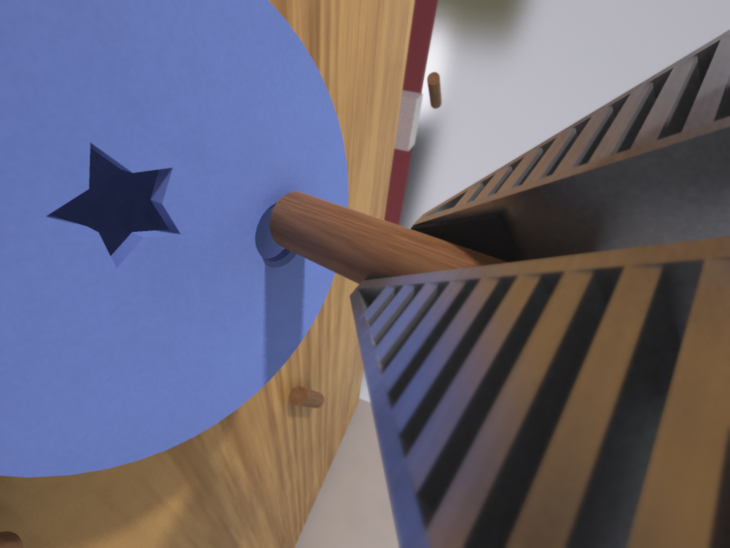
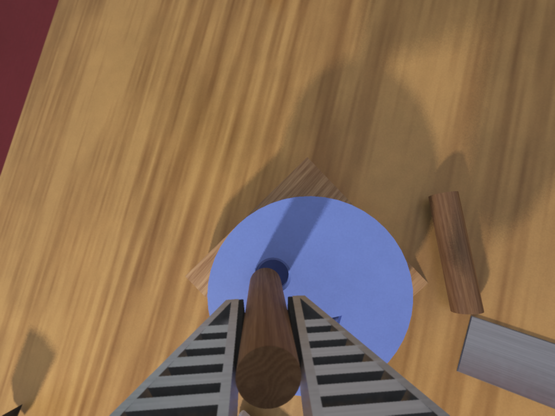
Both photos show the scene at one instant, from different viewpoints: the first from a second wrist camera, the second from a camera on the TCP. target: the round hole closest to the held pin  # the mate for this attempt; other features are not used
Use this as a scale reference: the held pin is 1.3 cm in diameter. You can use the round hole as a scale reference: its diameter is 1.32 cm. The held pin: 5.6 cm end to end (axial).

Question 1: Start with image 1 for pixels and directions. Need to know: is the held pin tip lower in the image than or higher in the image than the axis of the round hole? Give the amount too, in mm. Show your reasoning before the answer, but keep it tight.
Tip at (293, 220), round hole at (281, 235)
Gap along the axis ≈ 2.1 mm
Pushed straight in, it lands at (286, 218)
Its miss has a component of 17.5 px toward the top of the picture
Scale that way ≈ 4.4 px/mm
Offset = 17.5 / 4.4 = 4.0 mm
Answer: Higher, 4.0 mm
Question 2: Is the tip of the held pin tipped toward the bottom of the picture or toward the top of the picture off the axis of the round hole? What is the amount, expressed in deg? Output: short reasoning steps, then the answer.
Tip at (293, 220)
30 mm back along its center line: (405, 266)
If it were straight, that would be at (412, 256)
The difference has a component of 11.7 px toward the bottom of the picture
At about 5.55 px/mm, that's 11.7 / 5.55 = 2.1 mm
Its rear end leans asin(2.1 / 30) = 4° that way, so its tip points toward the top of the picture
Answer: Up, 4°
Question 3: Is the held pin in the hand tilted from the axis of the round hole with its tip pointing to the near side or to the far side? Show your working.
If it were straight, the held pin would be seen about 48° from end-on
It's seen about 44° from end-on
Its rear end leans 48 - 44 = 4° to the near side, so its tip points to the far side
Answer: Far side
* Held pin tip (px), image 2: (265, 283)
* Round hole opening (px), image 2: (273, 275)
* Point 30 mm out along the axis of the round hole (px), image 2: (267, 305)
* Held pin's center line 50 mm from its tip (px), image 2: (267, 357)
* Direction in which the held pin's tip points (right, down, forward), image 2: [-0.05, -0.06, 1.00]
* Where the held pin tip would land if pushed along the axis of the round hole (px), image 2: (265, 281)
